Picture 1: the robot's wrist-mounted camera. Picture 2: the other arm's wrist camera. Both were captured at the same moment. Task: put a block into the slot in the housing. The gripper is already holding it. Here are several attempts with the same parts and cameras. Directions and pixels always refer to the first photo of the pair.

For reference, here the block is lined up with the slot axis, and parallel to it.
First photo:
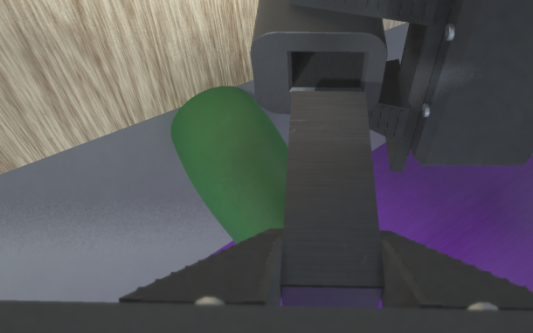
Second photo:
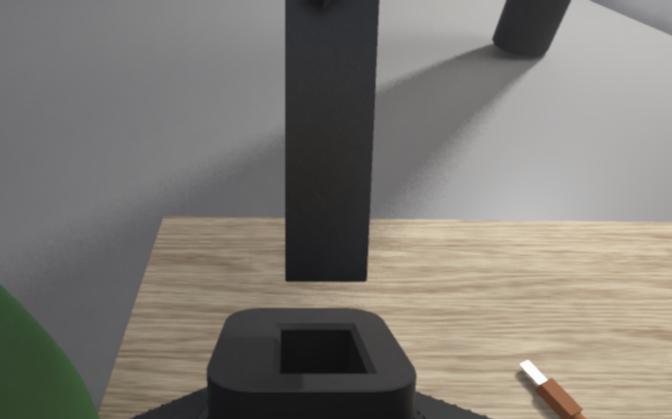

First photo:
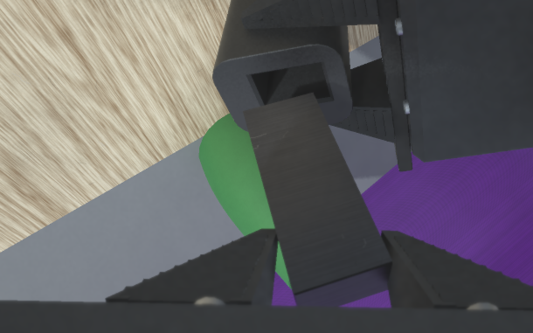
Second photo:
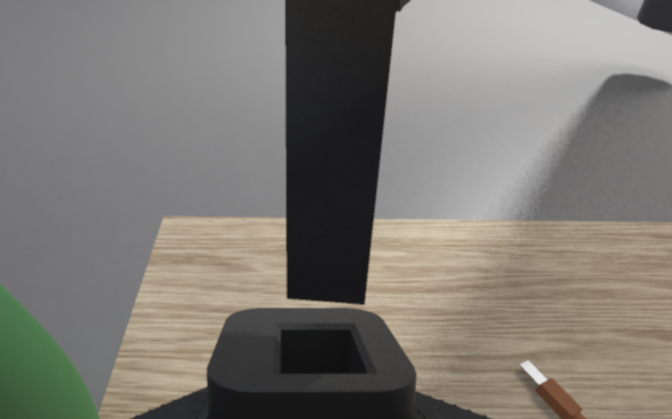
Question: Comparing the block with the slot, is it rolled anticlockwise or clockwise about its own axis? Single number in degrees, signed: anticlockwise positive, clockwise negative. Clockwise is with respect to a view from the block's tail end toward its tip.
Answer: -8

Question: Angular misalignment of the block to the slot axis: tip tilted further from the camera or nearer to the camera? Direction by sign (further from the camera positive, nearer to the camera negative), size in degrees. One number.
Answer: 6

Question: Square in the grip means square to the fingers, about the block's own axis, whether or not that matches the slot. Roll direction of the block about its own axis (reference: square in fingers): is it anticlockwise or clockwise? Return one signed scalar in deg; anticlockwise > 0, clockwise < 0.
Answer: 6
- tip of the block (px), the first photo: x=281, y=117
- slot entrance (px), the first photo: x=291, y=88
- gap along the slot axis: 14.1 mm

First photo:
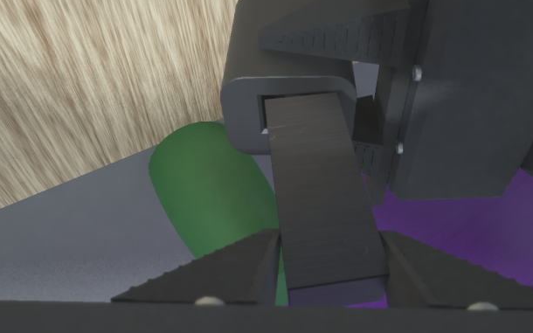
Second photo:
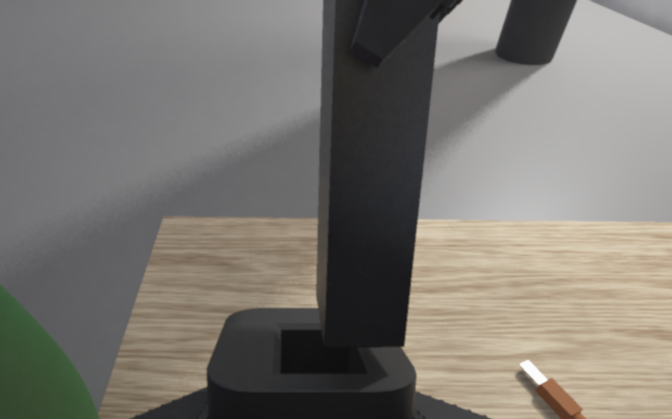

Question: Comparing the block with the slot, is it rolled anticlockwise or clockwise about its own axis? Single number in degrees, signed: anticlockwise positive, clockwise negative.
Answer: 0

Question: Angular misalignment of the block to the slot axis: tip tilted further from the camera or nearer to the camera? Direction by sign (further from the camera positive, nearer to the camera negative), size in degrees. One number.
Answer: 0

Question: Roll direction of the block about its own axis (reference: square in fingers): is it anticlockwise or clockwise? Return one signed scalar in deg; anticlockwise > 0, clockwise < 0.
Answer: 0
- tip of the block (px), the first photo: x=301, y=111
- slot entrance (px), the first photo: x=298, y=114
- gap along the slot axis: 5.4 mm
